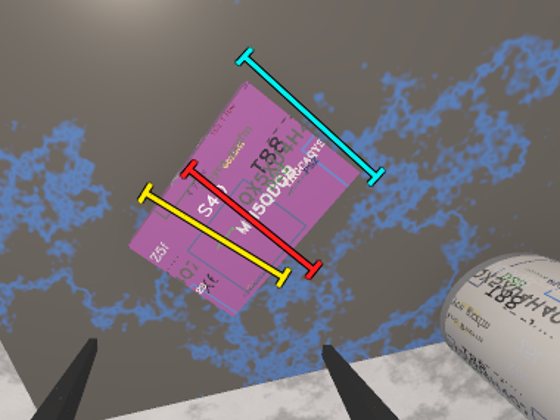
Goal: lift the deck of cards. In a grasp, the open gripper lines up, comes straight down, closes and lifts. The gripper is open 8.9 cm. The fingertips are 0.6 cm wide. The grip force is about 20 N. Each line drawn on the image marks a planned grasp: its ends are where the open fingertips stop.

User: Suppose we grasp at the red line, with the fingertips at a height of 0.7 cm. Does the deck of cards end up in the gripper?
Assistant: No.
